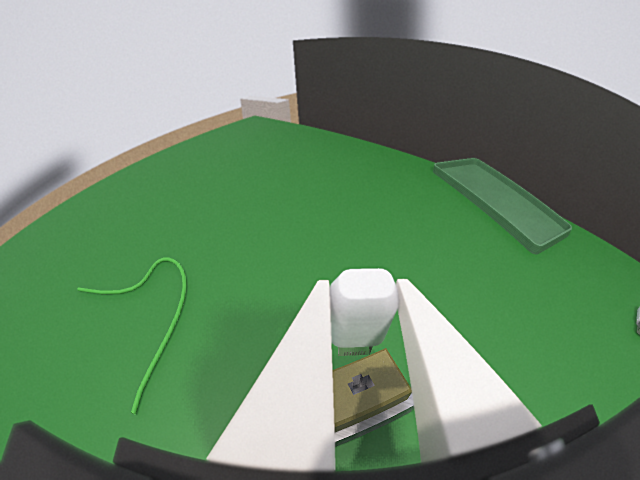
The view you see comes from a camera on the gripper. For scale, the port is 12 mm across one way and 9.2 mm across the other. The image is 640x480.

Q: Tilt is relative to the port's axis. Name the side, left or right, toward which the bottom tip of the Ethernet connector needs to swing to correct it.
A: right
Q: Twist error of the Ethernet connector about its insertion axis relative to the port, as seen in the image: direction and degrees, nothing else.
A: clockwise 22°
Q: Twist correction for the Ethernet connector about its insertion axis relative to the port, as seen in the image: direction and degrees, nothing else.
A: counterclockwise 22°
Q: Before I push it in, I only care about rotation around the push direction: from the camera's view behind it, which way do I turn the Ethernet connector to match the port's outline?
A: Counterclockwise
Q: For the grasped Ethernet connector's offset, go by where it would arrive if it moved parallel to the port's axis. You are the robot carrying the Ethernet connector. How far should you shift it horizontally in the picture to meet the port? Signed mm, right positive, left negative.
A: +6 mm
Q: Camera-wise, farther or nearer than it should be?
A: Nearer
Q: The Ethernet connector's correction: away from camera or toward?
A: Away from the camera.
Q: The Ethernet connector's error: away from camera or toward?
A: Toward the camera.
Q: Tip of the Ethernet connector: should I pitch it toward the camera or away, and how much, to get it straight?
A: Toward, 7°
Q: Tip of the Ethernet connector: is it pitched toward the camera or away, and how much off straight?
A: Away, 7°
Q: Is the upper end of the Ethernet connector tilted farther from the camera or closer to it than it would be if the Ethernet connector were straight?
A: closer
